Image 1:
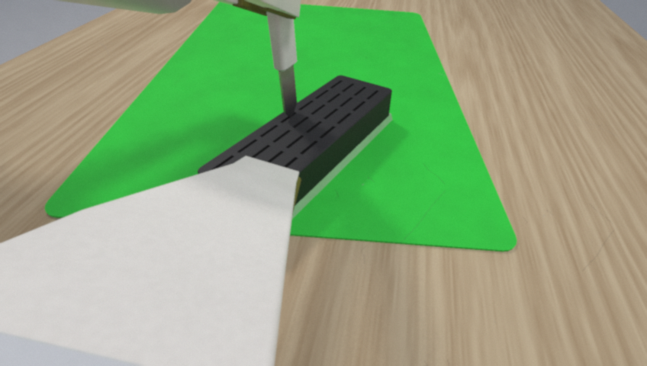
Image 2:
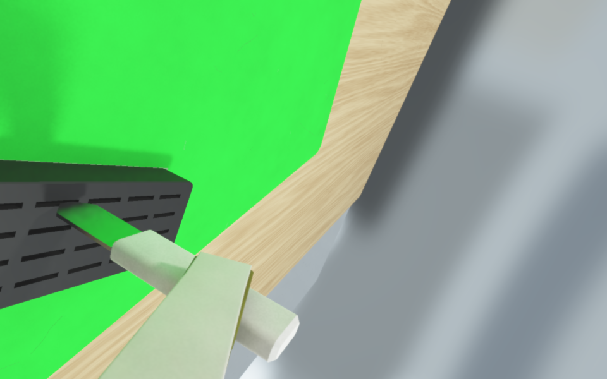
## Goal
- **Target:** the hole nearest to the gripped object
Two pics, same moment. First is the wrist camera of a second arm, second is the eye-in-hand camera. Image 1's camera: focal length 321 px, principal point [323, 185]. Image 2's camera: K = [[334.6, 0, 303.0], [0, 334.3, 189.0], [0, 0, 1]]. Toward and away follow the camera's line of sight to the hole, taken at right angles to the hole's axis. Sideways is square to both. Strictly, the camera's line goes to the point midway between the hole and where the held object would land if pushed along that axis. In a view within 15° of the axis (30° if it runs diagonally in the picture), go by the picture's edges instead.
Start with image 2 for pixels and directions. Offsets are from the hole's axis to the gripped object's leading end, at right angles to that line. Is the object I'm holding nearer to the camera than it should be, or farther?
It's farther than it should be.
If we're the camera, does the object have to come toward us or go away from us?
toward us
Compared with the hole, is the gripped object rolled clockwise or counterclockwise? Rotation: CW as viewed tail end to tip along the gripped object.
Counterclockwise
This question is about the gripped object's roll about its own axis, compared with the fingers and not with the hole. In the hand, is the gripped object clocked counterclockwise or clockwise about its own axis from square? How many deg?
Clockwise, 2 deg
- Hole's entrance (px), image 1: [288, 117]
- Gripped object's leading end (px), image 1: [291, 115]
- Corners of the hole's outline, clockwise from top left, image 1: [279, 122], [294, 111], [297, 112], [282, 123]
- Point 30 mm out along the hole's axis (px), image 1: [284, 84]
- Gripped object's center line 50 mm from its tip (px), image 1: [284, 57]
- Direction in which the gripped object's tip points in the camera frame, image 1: [0.03, 0.73, 0.68]
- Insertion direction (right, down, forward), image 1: [0.03, 0.73, 0.68]
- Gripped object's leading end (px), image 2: [66, 203]
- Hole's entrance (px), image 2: [58, 203]
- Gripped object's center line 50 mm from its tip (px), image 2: [142, 250]
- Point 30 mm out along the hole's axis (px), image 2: [102, 230]
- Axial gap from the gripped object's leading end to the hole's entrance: 0.000 m
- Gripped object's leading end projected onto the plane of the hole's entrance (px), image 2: [65, 203]
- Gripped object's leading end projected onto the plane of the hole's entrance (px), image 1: [291, 115]
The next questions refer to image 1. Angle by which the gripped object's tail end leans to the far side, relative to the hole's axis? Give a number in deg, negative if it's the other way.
0
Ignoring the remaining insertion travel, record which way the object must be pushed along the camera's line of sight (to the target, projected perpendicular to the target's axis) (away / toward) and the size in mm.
Toward, 2 mm
